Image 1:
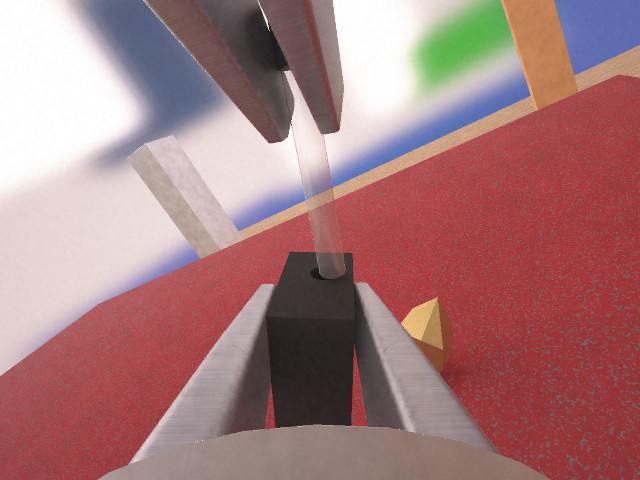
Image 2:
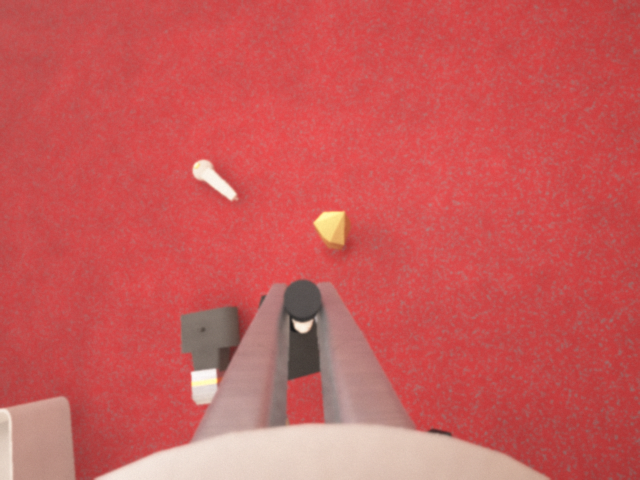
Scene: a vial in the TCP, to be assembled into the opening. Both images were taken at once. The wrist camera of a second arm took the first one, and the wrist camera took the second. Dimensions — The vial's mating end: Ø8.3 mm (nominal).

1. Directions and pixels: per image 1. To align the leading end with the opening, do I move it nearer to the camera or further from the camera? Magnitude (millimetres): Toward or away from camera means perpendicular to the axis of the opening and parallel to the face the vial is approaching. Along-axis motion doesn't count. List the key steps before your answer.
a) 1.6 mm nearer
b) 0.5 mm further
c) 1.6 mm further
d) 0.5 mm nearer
Leading end at (333, 273), opening at (324, 273)
Gap along the axis ≈ 0.8 mm
Pushed straight in, it lands at (332, 275)
Its miss has a component of 2.4 px nearer to the camera
Scale that way ≈ 1.52 px/mm
Offset = 2.4 / 1.52 = 1.6 mm
So: c

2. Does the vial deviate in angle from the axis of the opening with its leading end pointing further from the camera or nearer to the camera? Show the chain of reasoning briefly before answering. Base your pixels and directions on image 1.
If it were straight, the vial would be seen about 61° from end-on
It's seen about 64° from end-on
Its tail end leans 64 - 61 = 3° further from the camera, so its leading end points nearer to the camera
So: Nearer

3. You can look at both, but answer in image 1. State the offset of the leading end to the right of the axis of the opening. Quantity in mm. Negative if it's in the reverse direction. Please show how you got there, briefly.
Leading end at (333, 273), opening at (324, 273)
Gap along the axis ≈ 0.8 mm
Pushed straight in, it lands at (332, 275)
Its miss has a component of 8.8 px to the right
Scale that way ≈ 3.13 px/mm
Offset = 8.8 / 3.13 = 2.8 mm
So: 2.8
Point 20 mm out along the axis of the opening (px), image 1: (323, 214)
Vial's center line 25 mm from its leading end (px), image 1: (319, 196)
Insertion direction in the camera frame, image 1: [0.01, 0.92, 0.39]
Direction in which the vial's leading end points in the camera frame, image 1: [0.17, 0.92, 0.34]
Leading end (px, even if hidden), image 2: (303, 324)
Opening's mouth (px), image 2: (296, 322)
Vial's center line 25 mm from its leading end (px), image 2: (302, 318)
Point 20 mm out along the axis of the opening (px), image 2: (303, 317)
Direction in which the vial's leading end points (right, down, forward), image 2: [-0.05, 0.33, 0.94]
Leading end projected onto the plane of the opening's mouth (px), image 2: (302, 324)
